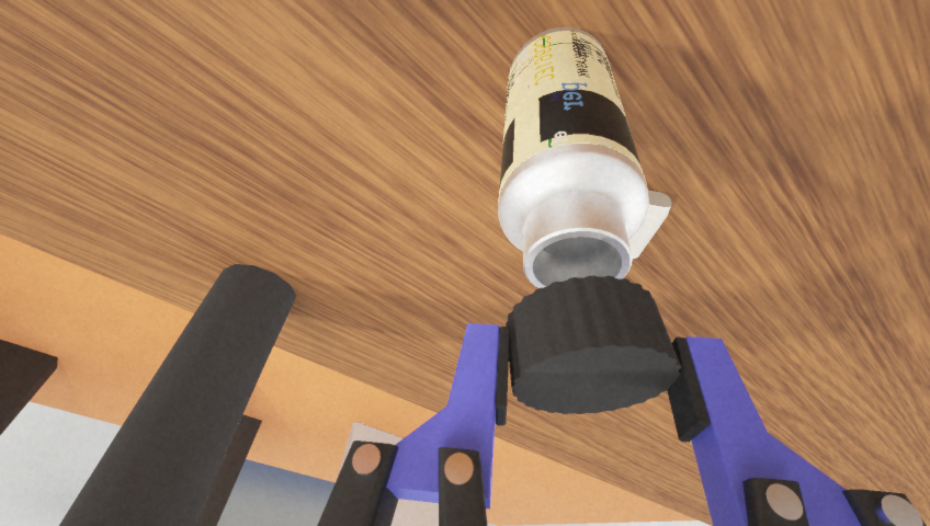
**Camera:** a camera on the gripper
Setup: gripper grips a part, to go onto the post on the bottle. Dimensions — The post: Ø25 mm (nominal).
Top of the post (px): (576, 267)
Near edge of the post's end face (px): (572, 231)
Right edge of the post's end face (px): (630, 262)
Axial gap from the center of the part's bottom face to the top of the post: 12.4 mm
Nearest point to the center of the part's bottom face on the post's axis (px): (580, 310)
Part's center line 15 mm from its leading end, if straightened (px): (584, 384)
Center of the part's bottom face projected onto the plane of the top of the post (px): (574, 277)
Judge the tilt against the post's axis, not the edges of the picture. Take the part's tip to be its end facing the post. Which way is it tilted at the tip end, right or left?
left
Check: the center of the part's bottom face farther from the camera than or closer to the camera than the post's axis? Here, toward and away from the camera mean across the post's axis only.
Farther
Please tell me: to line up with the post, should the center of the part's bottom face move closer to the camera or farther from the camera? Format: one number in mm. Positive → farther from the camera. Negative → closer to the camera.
-3.9
